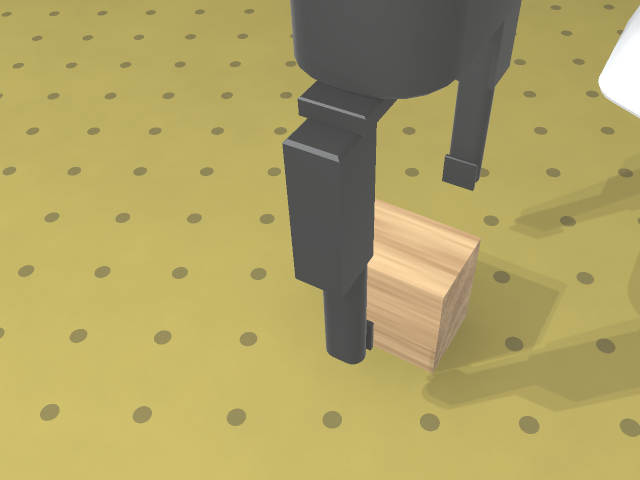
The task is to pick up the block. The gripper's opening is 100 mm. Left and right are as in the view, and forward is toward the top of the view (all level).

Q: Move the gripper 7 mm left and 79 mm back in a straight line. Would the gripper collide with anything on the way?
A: Yes
